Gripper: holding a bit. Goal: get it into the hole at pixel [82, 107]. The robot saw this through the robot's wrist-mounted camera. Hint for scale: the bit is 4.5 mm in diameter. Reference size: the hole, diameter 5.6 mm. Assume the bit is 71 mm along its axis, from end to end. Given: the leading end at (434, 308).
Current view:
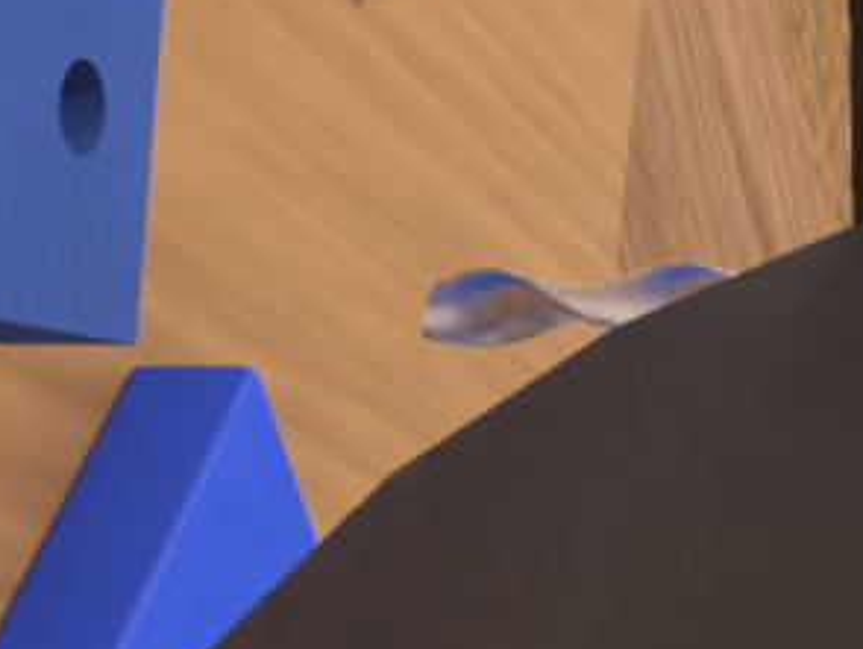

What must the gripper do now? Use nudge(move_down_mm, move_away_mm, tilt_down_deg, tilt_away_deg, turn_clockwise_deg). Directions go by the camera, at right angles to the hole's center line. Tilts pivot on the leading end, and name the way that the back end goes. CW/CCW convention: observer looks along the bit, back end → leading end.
nudge(-11.4, -1.6, 2, 3, 0)

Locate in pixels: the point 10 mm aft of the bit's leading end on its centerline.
(604, 303)

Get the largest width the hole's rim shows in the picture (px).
98 px

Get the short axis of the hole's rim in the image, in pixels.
46 px

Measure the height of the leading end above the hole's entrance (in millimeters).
20 mm

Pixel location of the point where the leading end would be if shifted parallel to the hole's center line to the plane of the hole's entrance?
(90, 306)
